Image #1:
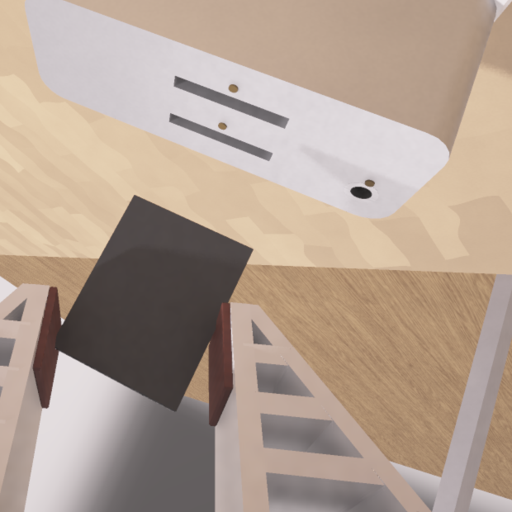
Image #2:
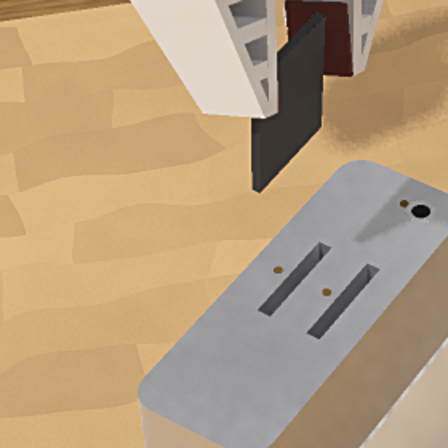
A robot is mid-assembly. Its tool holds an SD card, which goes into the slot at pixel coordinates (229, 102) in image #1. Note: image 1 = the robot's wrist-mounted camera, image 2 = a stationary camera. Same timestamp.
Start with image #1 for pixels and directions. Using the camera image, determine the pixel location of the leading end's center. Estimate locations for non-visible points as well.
(192, 222)
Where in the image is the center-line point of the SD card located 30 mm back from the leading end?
(117, 368)
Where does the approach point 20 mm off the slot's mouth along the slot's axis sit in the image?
(191, 177)
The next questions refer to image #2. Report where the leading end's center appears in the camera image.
(287, 158)
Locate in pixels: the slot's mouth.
(295, 278)
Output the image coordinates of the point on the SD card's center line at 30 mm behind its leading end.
(288, 53)
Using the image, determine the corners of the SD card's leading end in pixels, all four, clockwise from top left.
(313, 123), (321, 127), (260, 194), (251, 190)
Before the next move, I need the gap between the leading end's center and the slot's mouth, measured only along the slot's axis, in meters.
0.0309 m
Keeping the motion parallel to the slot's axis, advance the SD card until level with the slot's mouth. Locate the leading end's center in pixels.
(290, 260)
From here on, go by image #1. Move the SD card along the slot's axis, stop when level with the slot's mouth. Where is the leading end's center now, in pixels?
(253, 97)
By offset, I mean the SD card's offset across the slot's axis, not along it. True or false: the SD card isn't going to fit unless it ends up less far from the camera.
False
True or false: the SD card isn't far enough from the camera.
True
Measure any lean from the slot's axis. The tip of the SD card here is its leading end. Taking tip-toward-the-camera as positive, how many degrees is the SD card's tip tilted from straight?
4 degrees
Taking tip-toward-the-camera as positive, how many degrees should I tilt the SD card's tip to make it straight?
-4 degrees
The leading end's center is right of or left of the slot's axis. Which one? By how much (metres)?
Right, 0.0039 m
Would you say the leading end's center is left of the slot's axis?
No
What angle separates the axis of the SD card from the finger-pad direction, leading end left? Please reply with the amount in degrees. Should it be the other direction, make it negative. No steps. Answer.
-22
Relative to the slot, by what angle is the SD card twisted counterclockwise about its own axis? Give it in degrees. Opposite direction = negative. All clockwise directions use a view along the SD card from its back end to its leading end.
0
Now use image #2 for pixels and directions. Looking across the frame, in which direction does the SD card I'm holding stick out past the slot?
To the left.
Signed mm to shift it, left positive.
-0.8 mm
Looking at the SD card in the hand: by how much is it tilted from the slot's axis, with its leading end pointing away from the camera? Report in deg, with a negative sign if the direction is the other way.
3
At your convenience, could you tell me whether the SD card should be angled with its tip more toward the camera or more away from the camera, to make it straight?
Toward
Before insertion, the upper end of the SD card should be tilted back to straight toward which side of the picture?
Left
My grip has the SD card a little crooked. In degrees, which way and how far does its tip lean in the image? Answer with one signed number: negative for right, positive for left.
2°
